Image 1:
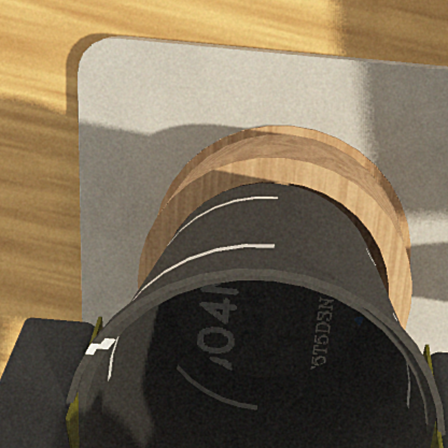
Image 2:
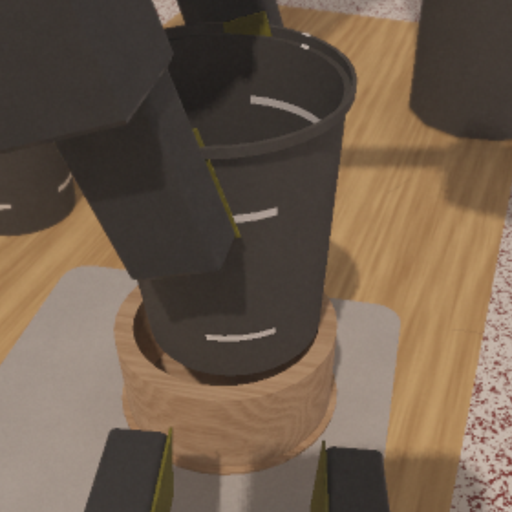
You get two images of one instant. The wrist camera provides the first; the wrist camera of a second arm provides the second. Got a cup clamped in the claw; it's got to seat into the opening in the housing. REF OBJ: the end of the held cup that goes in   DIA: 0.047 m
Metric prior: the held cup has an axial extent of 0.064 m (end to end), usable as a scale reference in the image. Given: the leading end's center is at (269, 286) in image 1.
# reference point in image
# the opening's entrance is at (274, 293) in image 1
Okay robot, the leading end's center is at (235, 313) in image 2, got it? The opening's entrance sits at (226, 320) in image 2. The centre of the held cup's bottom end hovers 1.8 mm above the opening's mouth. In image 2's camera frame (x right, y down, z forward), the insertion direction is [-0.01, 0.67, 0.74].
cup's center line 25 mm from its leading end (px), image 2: (229, 237)

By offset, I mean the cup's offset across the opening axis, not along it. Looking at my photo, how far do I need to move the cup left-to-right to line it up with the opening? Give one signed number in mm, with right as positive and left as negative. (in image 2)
-2.7 mm

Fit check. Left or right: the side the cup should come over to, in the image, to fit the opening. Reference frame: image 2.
Left

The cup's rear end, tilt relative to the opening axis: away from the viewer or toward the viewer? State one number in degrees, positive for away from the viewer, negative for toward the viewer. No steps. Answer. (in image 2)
-2

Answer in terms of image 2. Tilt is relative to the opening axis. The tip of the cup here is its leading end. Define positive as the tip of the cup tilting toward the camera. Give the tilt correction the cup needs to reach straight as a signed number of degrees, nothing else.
2
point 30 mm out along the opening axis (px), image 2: (221, 225)
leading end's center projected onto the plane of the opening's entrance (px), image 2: (235, 318)
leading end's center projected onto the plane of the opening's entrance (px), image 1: (269, 283)

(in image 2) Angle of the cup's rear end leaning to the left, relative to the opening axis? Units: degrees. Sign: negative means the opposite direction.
1
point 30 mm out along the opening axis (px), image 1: (263, 351)
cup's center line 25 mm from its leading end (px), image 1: (264, 334)

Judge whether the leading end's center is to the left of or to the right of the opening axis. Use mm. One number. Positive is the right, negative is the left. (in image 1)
-1.5

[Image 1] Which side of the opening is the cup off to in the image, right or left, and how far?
Left, 1.5 mm
